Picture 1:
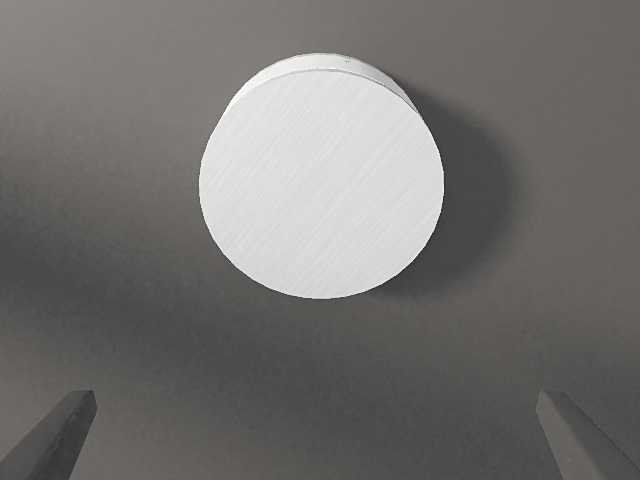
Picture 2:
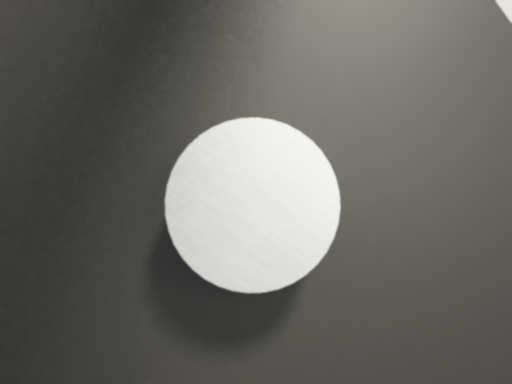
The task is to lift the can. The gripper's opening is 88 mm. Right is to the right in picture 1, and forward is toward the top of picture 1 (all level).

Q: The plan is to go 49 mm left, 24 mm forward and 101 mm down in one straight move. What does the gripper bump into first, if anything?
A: The can
